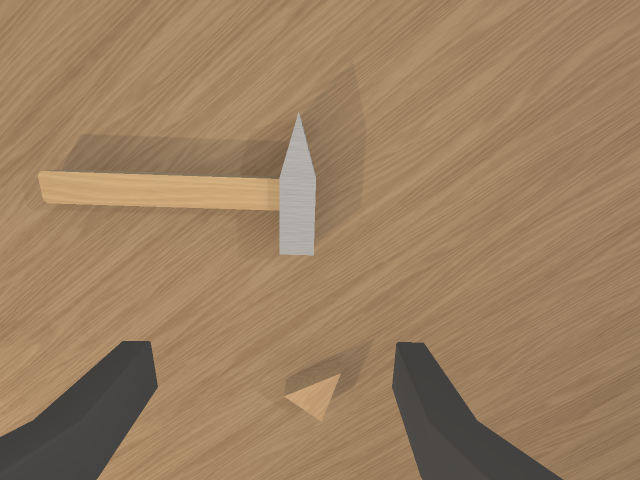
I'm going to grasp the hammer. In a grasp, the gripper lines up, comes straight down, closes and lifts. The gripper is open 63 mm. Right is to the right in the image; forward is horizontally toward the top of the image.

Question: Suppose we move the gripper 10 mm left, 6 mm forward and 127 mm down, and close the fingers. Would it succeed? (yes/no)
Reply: yes
